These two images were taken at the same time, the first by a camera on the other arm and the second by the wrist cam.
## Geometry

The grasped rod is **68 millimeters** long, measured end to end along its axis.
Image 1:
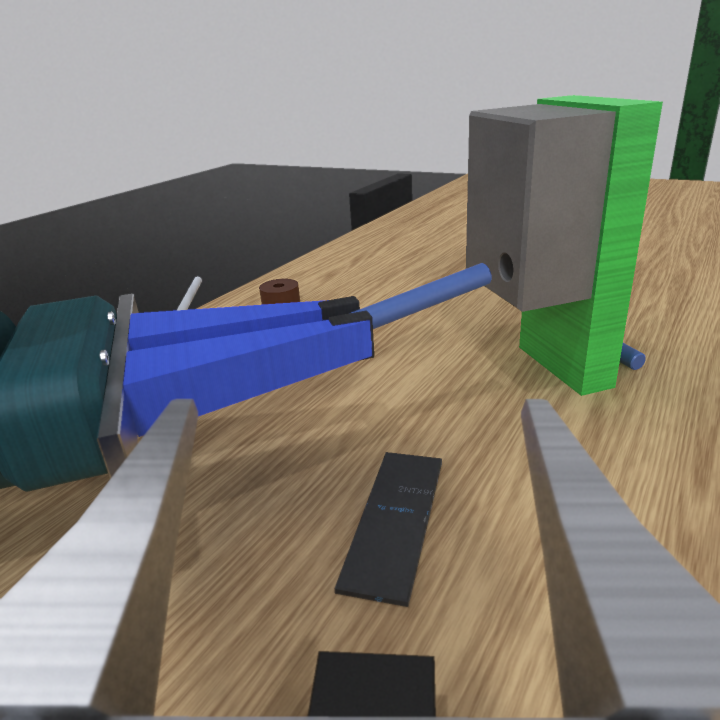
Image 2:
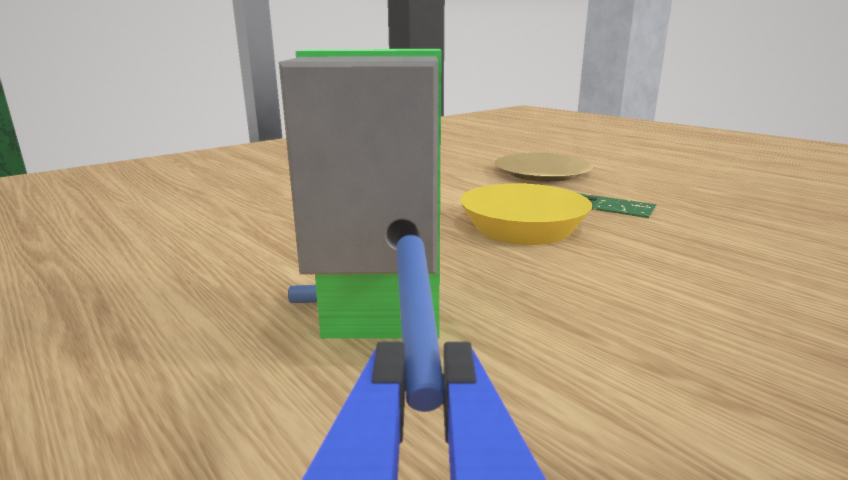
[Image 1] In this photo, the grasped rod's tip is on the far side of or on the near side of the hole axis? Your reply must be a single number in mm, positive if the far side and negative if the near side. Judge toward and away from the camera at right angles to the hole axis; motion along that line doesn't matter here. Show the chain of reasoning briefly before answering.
Image 1: tip at (486,273), hole at (505,267)
Image 2: tip at (410,246), hole at (402,235)
Let g be the gap along the axis, d the offset away from image 1's camera, and s the offset downward in image 1
s ≈ 1.0 mm
In image 1 it looks 8.1 mm out along the axis: 0.88 g + 0.48 d = 8.1
In image 2 it looks 3.0 mm across the axis (right is positive): -0.87 d + 0.48 s = 3.0
Solving: g = 10.8 mm, d = -2.9 mm
Final answer: -2.9
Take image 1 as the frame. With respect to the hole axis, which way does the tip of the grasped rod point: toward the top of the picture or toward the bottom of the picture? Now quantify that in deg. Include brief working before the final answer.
Tip at (486,273)
50 mm back along its center line: (378,314)
If it were straight, that would be at (372,293)
The difference has a component of 22.4 px toward the bottom of the picture
At about 2.52 px/mm, that's 22.4 / 2.52 = 8.9 mm
Its rear end leans asin(8.9 / 50) = 10° that way, so its tip points toward the top of the picture
Final answer: 10° up
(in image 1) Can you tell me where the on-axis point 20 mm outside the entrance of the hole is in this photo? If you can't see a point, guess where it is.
(462,274)
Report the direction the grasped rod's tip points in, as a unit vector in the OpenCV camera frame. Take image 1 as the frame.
[0.91, -0.36, 0.22]
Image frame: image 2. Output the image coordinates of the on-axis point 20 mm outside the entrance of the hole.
(400,257)
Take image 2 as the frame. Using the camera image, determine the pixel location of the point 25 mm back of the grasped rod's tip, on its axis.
(414,289)
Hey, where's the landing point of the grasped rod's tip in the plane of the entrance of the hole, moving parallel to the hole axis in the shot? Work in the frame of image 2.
(410,234)
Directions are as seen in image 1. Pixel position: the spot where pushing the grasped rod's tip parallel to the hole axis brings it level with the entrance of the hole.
(509,269)
